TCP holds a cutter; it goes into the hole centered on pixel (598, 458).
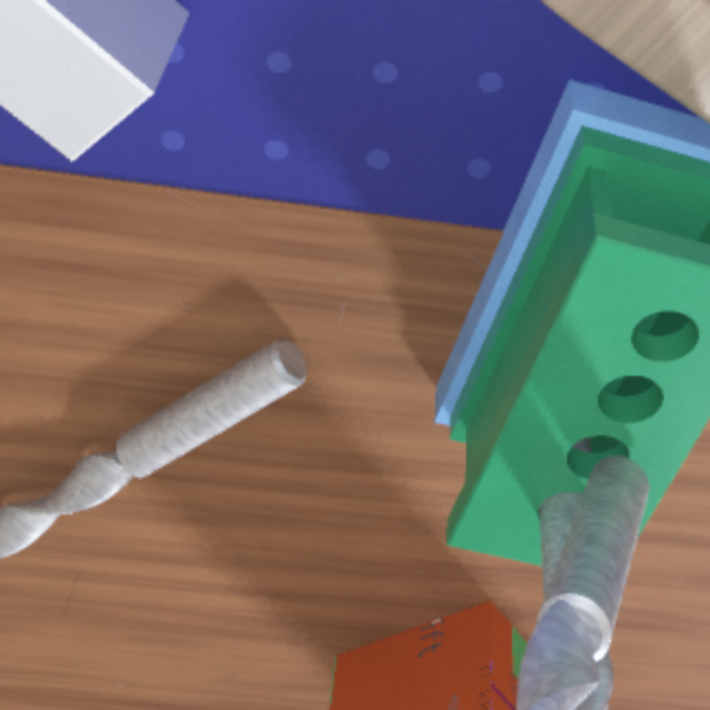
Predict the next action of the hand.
Swing the cutter's back end 11.7° right and 24.6° farther from the camera, pivoting on its leading end. Shift the cutter 2.9 mm left and 3.6 mm closer to the camera. Then slide it straight in.
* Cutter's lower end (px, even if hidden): (620, 481)
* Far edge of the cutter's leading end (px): (620, 504)
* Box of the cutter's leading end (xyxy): [596, 459, 643, 504]
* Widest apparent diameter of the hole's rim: 64 px
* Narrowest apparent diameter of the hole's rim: 44 px
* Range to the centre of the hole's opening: 19.6 cm
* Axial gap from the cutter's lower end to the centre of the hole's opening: 1.8 mm
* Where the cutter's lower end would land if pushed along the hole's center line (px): (618, 472)
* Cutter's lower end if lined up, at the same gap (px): (599, 467)
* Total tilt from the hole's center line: 27.1°
